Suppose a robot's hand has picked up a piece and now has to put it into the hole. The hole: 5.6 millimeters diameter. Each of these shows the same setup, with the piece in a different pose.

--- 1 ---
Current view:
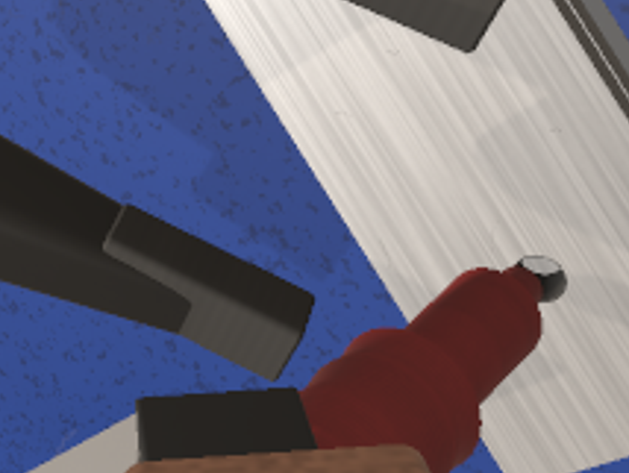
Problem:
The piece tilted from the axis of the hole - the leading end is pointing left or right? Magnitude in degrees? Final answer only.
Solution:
Right, 17°

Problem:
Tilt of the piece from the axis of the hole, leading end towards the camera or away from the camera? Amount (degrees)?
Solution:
Away, 1°

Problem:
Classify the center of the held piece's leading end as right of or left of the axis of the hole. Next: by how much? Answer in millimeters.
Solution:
Left, 1.8 mm

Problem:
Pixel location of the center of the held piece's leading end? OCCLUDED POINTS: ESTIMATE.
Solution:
[521, 286]

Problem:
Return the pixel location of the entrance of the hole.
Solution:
[538, 279]

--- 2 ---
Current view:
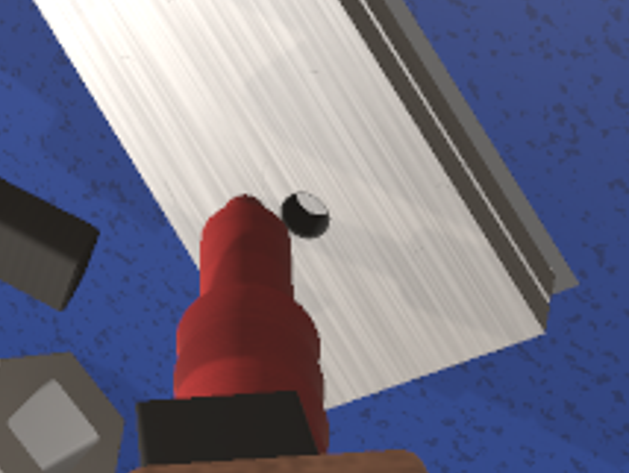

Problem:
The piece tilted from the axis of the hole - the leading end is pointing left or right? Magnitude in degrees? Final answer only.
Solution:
Left, 16°

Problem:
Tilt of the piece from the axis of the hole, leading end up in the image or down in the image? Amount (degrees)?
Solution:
Up, 2°

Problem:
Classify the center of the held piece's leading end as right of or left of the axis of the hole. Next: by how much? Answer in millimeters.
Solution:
Left, 7.4 mm

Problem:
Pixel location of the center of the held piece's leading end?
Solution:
[244, 211]

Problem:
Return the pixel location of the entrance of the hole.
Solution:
[304, 215]

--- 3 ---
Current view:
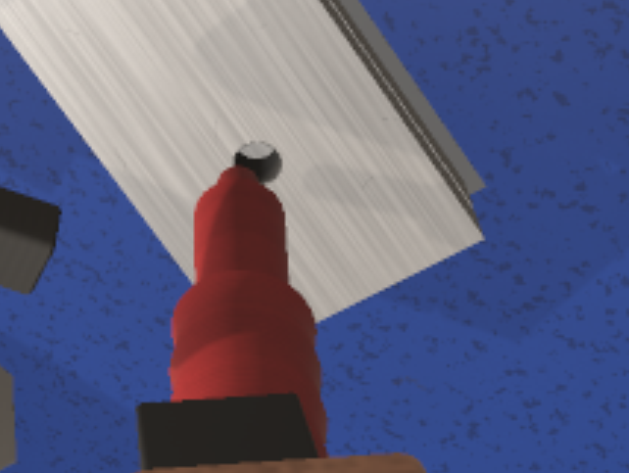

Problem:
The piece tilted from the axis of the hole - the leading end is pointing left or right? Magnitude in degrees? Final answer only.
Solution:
0°

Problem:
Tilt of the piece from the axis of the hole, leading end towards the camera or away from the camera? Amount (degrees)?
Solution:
Towards, 2°

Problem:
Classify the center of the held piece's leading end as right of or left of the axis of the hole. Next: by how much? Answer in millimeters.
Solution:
Left, 2.5 mm

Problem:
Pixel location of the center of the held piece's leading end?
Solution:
[238, 183]

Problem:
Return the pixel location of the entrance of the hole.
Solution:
[257, 163]

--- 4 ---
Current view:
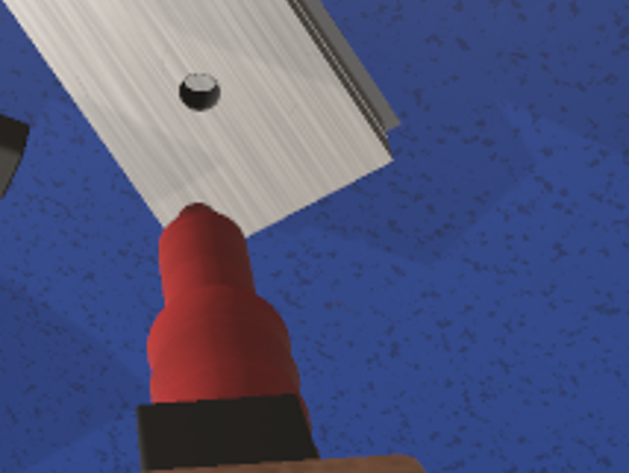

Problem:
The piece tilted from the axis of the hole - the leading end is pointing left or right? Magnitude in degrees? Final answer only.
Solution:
Left, 6°

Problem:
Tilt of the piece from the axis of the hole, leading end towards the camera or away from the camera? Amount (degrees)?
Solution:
Away, 2°

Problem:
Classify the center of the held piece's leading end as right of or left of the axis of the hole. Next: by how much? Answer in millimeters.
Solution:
Right, 0.6 mm

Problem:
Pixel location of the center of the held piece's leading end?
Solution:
[197, 220]

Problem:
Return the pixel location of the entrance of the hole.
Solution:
[199, 92]

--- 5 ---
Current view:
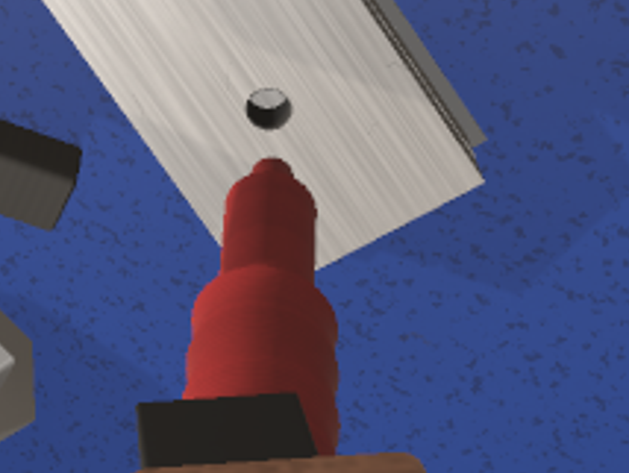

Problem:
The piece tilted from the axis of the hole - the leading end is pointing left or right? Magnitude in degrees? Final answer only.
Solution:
Right, 4°

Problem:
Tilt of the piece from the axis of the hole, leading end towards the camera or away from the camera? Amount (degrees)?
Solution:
Towards, 5°

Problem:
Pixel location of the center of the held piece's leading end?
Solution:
[272, 173]

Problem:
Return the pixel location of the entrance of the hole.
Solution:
[268, 109]

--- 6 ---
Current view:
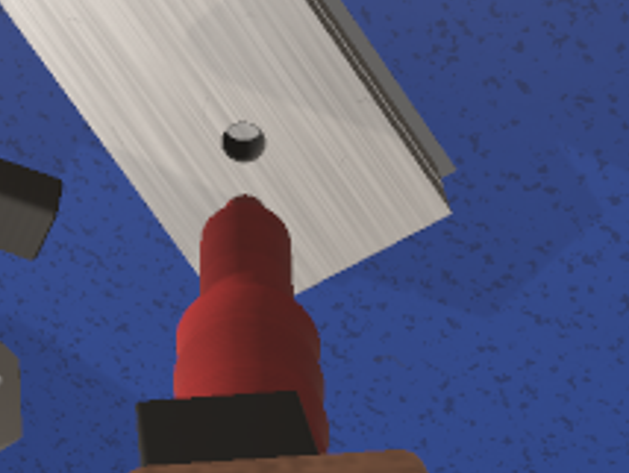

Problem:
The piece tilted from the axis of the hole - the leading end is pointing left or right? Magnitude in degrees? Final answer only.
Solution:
0°

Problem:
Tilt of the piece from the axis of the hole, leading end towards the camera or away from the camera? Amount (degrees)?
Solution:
0°

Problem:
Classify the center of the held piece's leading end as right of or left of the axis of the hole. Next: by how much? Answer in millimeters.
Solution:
0.0 mm

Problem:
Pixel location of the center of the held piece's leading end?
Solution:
[244, 211]

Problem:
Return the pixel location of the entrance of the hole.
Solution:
[243, 142]

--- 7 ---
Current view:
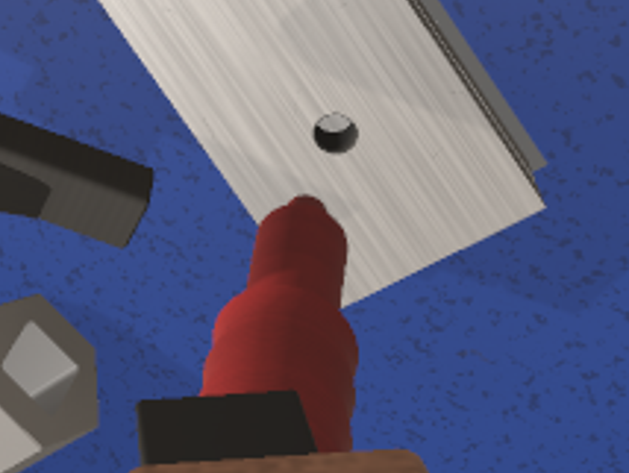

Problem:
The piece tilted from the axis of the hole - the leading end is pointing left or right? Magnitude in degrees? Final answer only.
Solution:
Right, 6°

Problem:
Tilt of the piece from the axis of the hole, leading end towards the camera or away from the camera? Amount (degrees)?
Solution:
0°

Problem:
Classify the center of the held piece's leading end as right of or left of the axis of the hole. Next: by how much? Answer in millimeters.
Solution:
Left, 4.3 mm

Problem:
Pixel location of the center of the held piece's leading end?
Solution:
[306, 212]

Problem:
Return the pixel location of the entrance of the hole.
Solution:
[335, 133]

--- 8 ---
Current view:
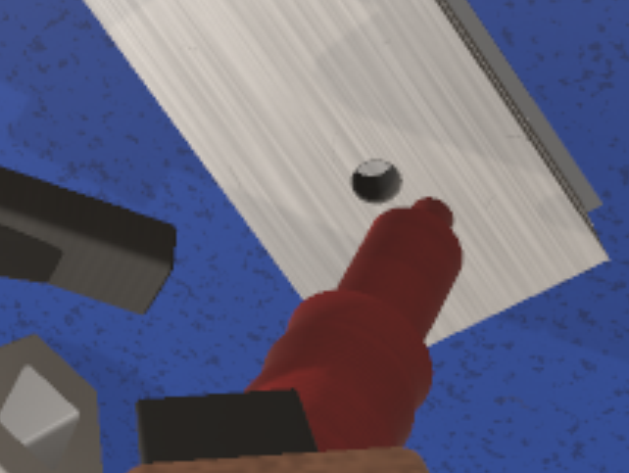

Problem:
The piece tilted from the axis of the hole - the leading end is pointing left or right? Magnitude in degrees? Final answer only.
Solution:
Right, 21°

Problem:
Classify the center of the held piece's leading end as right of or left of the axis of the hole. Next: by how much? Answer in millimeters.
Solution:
Right, 5.5 mm

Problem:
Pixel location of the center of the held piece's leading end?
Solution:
[432, 215]

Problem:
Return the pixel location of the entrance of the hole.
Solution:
[376, 181]
